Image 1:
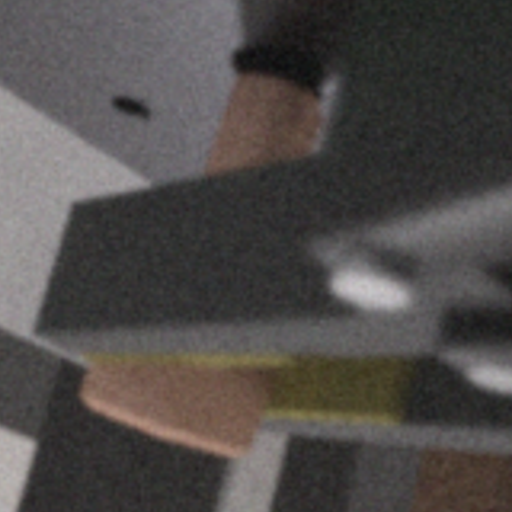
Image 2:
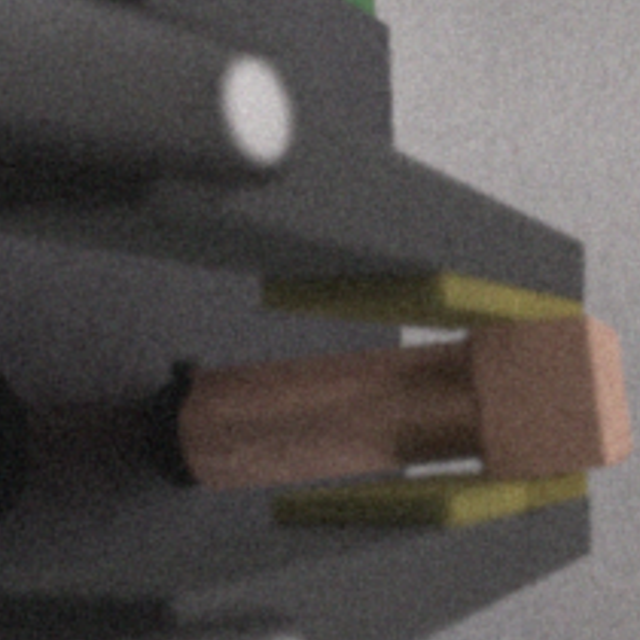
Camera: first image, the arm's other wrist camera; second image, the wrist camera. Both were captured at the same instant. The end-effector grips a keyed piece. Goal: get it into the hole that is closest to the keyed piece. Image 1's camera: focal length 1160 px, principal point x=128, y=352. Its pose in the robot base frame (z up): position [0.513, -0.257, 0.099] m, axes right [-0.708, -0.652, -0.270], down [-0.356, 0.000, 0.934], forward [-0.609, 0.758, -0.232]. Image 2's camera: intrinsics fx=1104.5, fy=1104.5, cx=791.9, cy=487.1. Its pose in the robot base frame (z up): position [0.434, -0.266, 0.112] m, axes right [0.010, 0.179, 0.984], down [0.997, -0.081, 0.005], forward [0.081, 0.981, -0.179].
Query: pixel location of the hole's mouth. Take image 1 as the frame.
x=278, y=70
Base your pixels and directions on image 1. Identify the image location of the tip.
x=279, y=89
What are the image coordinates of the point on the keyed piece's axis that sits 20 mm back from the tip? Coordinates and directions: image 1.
x=217, y=269
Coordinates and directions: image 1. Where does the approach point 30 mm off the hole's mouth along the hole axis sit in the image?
x=206, y=331
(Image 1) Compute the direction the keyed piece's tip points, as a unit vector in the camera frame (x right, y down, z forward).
[0.33, -0.95, 0.00]
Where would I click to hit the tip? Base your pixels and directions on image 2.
x=204, y=439
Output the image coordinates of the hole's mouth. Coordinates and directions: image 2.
x=188, y=433
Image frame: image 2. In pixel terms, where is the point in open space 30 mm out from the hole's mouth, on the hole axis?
x=487, y=432
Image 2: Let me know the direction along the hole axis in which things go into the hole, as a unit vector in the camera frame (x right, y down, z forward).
[-0.98, 0.00, 0.18]
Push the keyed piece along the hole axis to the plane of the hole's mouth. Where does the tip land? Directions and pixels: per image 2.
x=177, y=439
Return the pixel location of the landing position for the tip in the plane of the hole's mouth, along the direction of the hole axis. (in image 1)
x=286, y=65
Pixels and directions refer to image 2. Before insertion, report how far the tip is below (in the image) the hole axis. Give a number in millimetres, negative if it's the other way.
+0.5
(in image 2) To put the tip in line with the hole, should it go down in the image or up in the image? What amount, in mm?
0.5 mm up
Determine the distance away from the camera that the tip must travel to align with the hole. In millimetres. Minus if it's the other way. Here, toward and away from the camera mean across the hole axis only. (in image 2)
+1.5
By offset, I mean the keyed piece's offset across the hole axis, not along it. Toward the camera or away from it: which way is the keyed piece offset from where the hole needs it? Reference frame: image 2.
Toward
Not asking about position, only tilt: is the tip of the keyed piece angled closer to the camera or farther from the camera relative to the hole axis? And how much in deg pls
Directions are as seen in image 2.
12 degrees closer
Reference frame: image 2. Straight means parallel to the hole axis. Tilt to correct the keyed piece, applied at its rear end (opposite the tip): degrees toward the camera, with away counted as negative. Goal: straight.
12°
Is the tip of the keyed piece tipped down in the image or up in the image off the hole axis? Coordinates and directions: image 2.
down
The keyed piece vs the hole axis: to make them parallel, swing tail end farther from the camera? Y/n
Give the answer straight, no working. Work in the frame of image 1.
no
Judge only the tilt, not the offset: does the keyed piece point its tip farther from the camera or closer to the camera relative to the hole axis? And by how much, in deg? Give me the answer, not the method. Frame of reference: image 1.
13 degrees closer
